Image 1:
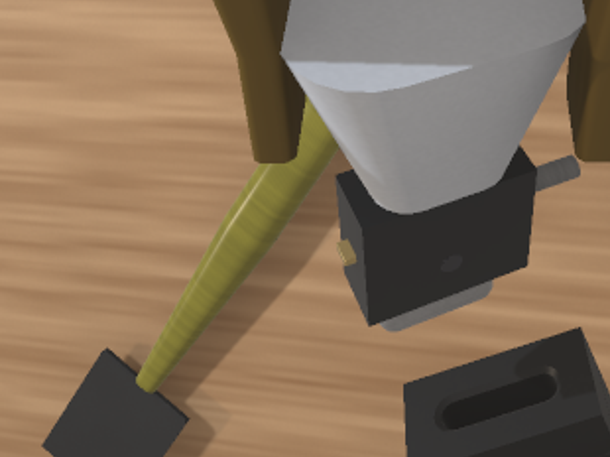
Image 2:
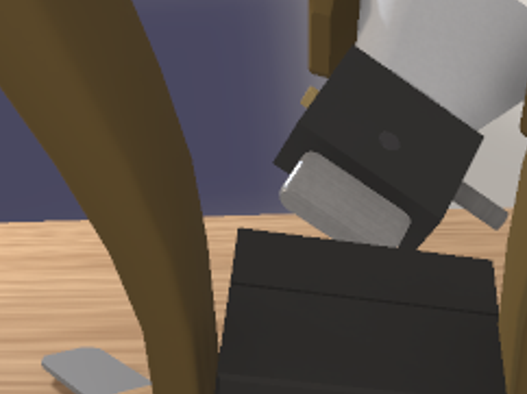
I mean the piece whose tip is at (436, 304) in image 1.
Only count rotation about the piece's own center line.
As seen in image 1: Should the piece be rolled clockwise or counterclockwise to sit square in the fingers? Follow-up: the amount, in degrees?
Clockwise, 24°

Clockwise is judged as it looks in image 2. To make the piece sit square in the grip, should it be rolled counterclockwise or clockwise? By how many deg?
Counterclockwise, 24°
